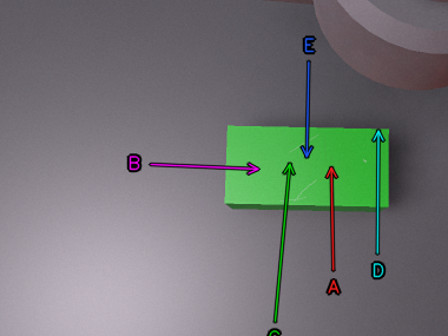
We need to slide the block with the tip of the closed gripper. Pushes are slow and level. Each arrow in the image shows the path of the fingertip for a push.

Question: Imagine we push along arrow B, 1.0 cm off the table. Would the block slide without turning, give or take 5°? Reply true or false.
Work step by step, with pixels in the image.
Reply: The push goes from (150, 164) to (258, 169).
In the image, it goes mostly right.
The center of mass is at (306, 170).
The push's line passes through the center of mass.
Pushing right, through the center of mass, slides it with almost no turn.
Answer: true
